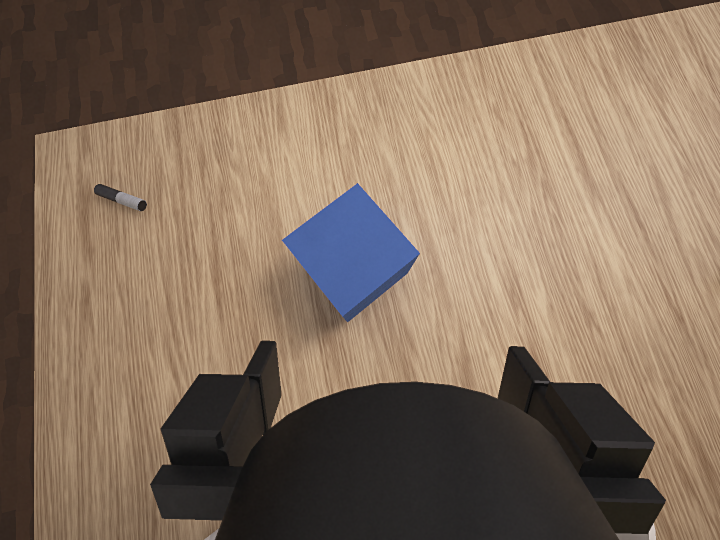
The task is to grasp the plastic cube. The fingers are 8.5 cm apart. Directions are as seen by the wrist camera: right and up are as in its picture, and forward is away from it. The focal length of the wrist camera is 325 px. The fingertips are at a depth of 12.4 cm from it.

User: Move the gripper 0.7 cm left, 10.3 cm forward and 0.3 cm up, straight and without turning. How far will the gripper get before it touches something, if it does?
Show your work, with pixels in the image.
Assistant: Path of the gripper's tip: [390, 371] to [366, 321]
Height above the table: 13.8 cm to 3.9 cm
Nothing is in the way.
Answer: All the way

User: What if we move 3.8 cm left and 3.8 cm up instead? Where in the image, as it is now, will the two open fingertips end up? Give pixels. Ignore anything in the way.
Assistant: [179, 269] and [401, 273]

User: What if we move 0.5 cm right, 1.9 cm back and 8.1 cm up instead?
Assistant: [279, 138] and [543, 141]

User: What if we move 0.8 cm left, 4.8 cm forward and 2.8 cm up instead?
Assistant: [286, 288] and [446, 292]

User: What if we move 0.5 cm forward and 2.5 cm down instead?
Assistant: [282, 428] and [496, 434]

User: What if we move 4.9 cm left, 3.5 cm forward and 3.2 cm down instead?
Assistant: [197, 412] and [370, 417]

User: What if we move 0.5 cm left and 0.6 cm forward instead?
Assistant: [271, 364] and [483, 369]
